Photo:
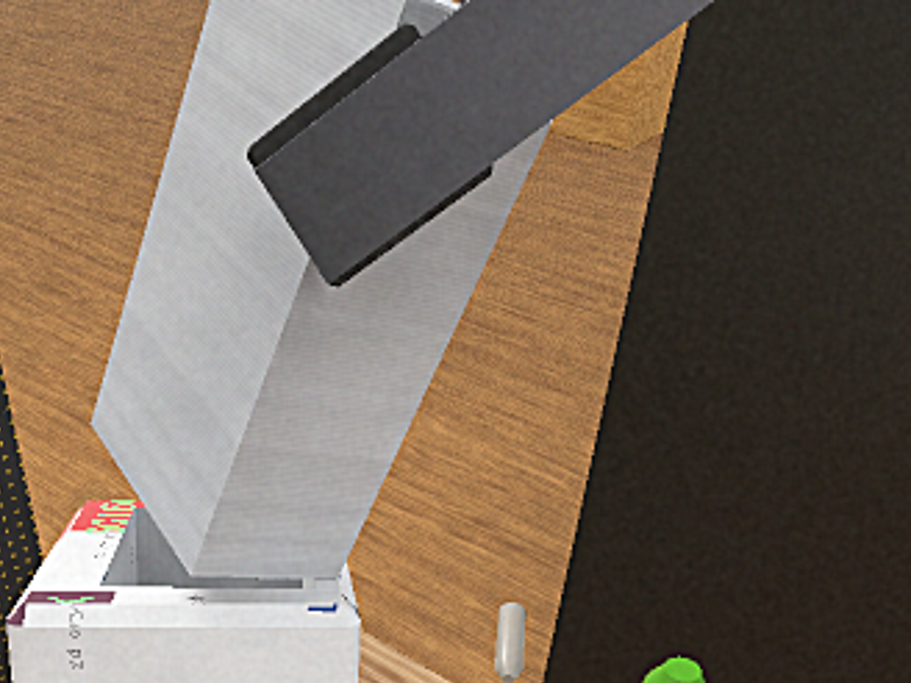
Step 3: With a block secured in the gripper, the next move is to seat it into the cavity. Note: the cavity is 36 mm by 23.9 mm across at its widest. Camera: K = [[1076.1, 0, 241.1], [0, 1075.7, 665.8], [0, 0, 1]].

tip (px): x=208, y=501
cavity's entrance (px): x=213, y=542
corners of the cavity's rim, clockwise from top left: x=134, y=507, x=304, y=507, x=315, y=588, x=98, y=587
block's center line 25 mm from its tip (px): x=283, y=296
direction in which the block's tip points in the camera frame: [-0.33, 0.76, 0.56]
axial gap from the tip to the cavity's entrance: 7 mm
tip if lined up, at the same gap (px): x=212, y=486
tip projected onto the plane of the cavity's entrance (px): x=209, y=560
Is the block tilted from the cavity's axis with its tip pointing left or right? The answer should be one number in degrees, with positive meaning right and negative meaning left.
-19
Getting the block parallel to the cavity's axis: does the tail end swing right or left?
left
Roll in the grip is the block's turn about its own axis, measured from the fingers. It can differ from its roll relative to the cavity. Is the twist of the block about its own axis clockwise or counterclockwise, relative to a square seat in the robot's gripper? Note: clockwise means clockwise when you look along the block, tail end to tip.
counterclockwise
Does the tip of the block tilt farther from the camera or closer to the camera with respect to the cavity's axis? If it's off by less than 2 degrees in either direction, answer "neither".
farther
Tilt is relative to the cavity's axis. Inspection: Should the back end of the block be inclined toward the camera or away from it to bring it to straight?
The back end should be inclined 14° away from the camera.
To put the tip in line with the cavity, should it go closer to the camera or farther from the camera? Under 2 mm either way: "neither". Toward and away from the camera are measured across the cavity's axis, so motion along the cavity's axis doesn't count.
farther
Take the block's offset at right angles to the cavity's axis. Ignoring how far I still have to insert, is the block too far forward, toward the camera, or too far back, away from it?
It's too far forward.
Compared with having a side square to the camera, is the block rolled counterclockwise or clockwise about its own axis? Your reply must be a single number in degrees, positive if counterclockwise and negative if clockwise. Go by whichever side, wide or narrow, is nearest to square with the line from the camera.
34
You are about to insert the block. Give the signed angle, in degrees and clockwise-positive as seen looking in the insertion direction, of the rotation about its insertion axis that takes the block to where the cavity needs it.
+30°
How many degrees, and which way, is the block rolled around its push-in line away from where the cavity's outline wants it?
30° counterclockwise.
